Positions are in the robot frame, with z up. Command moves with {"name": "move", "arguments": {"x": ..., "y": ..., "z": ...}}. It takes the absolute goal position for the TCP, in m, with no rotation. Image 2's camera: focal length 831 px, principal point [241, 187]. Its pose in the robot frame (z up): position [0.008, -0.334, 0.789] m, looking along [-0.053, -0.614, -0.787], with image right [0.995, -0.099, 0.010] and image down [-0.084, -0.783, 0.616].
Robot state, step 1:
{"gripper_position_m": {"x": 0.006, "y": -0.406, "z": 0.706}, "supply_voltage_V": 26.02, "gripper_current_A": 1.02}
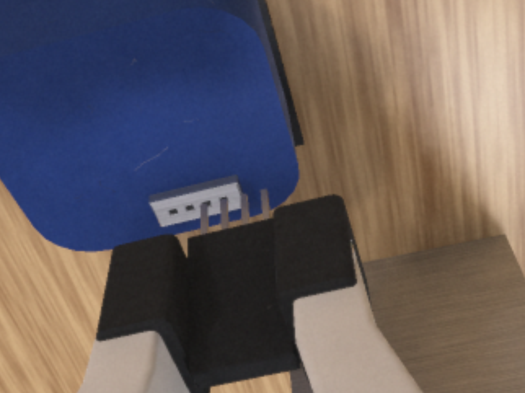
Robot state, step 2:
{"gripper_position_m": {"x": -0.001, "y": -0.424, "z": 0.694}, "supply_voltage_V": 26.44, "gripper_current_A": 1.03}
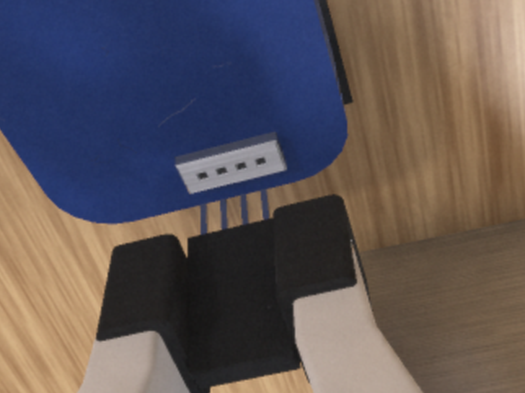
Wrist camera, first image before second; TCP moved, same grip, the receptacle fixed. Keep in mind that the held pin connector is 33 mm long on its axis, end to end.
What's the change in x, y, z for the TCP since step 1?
{"x": -0.007, "y": -0.018, "z": -0.012}
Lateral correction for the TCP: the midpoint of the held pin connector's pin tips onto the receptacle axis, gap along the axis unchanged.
{"name": "move", "arguments": {"x": -0.001, "y": -0.424, "z": 0.694}}
